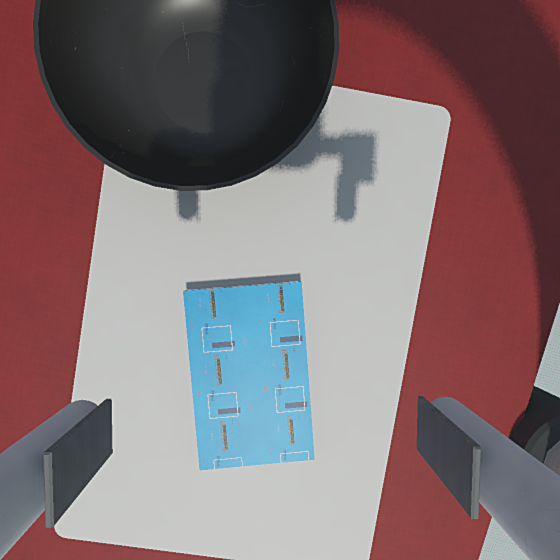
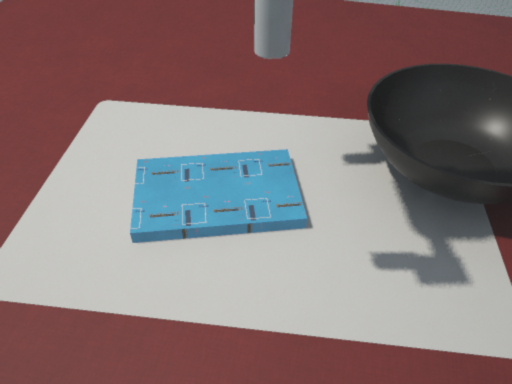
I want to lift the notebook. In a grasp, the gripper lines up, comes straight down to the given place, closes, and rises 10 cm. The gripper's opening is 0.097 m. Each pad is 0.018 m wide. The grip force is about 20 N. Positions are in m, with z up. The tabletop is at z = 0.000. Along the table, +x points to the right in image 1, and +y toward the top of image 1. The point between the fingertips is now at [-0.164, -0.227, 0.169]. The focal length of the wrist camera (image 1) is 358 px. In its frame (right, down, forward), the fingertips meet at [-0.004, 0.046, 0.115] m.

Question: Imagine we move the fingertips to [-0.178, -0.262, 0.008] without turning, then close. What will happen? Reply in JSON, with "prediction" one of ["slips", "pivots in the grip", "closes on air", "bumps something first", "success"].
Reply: {"prediction": "success"}

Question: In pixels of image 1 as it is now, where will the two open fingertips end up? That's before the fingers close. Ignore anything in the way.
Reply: [185, 373] and [311, 372]

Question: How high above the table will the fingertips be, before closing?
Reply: 0.008 m
